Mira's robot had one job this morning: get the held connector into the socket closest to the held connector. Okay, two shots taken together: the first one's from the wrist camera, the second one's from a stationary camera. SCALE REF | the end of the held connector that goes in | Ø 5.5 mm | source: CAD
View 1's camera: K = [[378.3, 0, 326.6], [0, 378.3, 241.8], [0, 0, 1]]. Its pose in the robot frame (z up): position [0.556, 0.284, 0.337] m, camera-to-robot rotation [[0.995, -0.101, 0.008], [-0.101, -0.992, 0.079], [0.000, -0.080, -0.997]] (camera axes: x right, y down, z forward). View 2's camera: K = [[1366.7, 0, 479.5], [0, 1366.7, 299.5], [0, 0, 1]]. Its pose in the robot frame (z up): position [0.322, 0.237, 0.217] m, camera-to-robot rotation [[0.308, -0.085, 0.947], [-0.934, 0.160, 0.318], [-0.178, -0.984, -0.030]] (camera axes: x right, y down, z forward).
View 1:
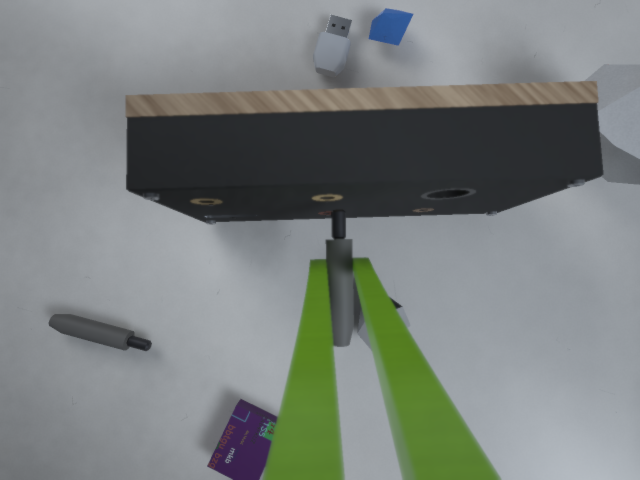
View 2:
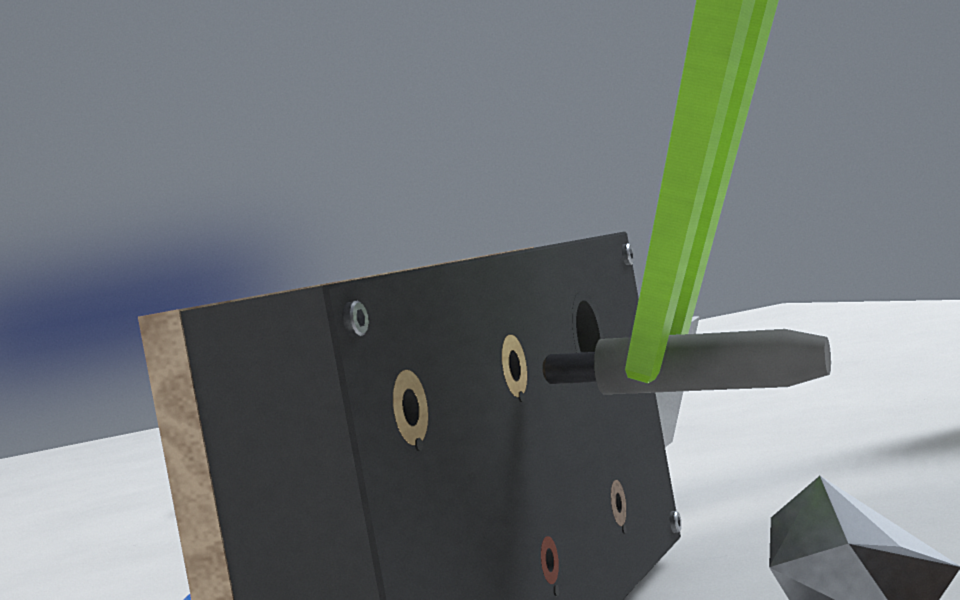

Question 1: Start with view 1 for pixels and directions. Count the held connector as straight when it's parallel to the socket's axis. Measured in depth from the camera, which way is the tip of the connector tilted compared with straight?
Toward the camera

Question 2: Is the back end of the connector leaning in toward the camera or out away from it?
away

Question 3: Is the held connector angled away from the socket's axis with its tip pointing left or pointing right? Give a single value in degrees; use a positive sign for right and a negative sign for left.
1

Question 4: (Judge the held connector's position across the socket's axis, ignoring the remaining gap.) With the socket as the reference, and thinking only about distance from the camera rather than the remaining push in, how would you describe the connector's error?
Further from the camera than the target

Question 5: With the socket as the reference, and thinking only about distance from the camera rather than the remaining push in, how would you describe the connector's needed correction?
Closer to the camera
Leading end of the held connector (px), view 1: (338, 210)
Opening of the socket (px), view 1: (327, 197)
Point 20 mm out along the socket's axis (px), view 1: (329, 251)
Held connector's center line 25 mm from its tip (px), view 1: (339, 276)
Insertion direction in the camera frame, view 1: [-0.03, -1.00, 0.08]
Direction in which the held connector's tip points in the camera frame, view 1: [-0.02, -1.00, -0.01]
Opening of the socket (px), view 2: (514, 365)
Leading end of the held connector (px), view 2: (546, 369)
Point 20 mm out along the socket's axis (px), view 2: (618, 350)
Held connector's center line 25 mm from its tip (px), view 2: (678, 363)
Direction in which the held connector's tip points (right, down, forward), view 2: [-0.92, 0.06, 0.39]
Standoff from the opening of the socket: 4.4 mm
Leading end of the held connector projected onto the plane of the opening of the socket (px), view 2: (523, 372)
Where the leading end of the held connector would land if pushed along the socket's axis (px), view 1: (338, 198)

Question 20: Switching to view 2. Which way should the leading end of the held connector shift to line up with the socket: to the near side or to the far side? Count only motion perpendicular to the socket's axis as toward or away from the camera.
Near side

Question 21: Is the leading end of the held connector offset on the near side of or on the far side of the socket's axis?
Far side
